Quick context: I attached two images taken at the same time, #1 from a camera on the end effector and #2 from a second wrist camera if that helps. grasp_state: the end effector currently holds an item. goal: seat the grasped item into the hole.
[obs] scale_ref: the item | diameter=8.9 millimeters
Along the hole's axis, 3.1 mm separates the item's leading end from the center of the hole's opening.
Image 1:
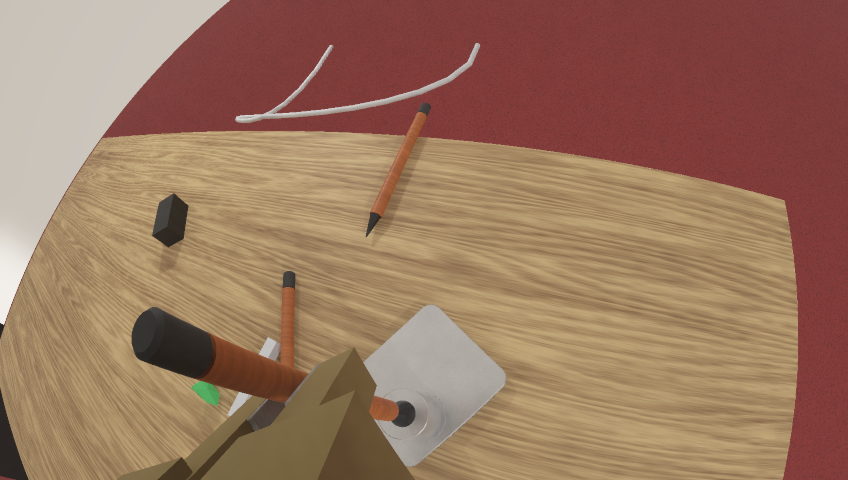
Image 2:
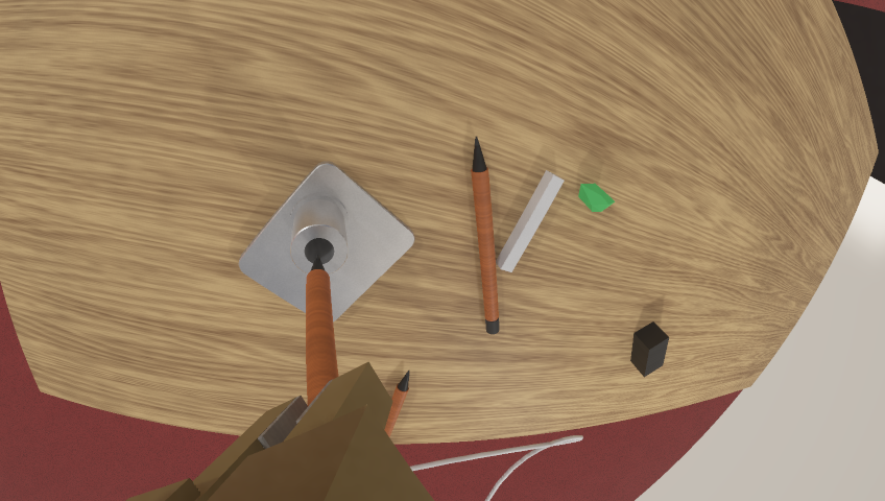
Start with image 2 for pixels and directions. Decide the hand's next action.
It's lined up and straight, so guide it straight in.
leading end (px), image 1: (401, 413)
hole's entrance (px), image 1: (402, 413)
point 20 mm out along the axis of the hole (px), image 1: (387, 410)
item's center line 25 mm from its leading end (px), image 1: (381, 409)
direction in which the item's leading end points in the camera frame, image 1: [0.25, 0.49, 0.84]
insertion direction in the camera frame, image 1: [0.25, 0.49, 0.84]
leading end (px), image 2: (317, 255)
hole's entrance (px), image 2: (319, 251)
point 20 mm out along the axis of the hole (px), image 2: (319, 278)
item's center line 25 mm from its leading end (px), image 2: (318, 291)
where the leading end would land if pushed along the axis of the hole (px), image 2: (317, 251)
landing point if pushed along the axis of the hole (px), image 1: (403, 413)
